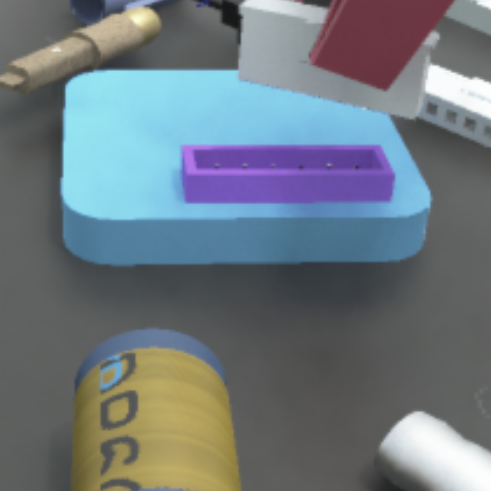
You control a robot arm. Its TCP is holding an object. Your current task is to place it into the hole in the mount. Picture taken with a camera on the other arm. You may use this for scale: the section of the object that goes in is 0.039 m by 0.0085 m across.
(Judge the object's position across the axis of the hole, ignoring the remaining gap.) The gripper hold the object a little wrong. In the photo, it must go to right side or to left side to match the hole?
Left side
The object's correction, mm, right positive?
-7 mm
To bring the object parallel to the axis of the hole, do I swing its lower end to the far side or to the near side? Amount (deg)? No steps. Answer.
Far side, 1.2 degrees
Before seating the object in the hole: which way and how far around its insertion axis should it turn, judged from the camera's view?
counterclockwise 26.9°
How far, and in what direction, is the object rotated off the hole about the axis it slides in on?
26.9 degrees clockwise
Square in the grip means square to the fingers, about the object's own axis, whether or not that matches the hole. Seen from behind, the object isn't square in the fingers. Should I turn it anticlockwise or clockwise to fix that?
anticlockwise
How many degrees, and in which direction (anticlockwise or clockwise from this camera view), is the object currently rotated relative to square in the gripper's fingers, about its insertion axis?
26.9°, clockwise
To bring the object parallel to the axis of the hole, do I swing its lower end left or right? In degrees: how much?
Right, 1.3 degrees
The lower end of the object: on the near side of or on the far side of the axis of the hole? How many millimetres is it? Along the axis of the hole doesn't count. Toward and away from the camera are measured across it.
Far side, 10 mm
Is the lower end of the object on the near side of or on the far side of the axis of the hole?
Far side
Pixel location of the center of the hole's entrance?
(288, 159)
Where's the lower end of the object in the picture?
(329, 92)
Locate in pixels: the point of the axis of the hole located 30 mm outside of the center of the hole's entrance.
(300, 25)
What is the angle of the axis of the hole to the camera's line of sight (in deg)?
62.1 degrees
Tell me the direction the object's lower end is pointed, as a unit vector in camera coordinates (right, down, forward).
[-0.05, 0.82, 0.58]
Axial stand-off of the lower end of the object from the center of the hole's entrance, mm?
11 mm
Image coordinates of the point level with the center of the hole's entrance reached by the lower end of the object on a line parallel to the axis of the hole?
(324, 140)
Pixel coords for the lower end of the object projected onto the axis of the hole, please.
(292, 109)
